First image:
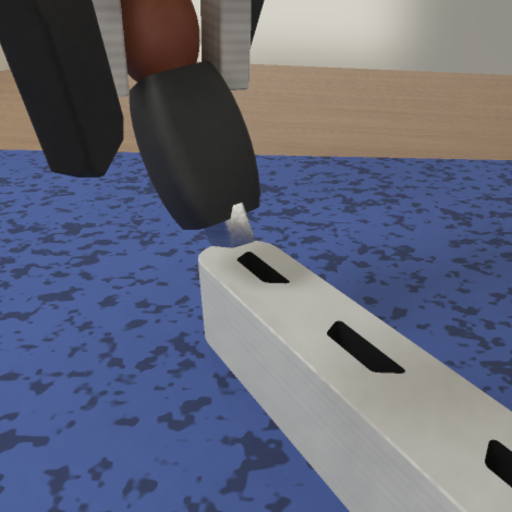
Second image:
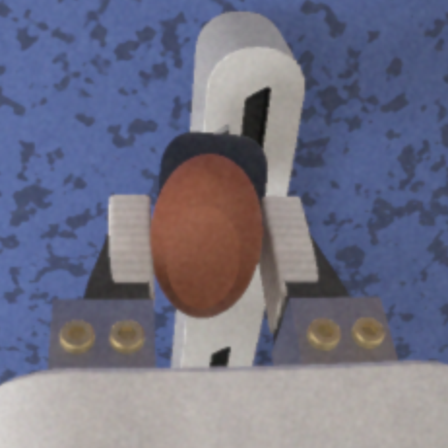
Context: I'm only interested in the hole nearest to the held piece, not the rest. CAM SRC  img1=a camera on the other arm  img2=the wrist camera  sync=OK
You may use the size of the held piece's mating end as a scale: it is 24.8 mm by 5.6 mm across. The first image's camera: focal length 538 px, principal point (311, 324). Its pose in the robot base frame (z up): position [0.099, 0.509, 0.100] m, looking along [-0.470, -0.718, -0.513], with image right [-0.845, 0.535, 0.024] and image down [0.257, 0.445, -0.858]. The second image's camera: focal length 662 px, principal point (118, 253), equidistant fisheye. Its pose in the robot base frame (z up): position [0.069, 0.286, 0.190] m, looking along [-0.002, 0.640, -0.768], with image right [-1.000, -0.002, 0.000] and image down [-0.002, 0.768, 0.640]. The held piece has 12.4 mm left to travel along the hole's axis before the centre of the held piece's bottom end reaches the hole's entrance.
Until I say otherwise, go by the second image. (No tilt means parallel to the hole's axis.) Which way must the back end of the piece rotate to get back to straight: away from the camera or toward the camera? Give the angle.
Away from the camera, 21°

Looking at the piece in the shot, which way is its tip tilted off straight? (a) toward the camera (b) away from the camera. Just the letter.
b

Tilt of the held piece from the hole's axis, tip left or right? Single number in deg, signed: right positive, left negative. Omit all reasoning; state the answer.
+3

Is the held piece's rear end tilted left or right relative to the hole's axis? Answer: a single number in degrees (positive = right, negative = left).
-3

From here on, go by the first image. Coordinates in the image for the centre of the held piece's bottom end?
(229, 243)

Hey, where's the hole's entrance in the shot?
(259, 268)

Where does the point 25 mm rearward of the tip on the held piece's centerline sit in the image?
(196, 153)

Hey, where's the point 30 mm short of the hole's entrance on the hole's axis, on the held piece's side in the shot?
(256, 169)

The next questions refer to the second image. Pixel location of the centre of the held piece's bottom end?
(216, 168)

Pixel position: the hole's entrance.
(253, 128)

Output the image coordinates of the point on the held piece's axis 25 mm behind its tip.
(212, 193)

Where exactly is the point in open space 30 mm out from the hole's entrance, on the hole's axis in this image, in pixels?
(274, 189)

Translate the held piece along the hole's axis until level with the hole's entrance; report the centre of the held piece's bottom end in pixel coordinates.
(210, 144)

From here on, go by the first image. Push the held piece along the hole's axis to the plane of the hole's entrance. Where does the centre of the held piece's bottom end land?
(232, 283)

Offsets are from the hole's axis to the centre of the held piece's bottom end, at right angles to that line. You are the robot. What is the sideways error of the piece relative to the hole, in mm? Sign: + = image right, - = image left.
-8.3 mm

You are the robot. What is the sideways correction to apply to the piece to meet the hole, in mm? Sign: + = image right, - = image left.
+8.3 mm
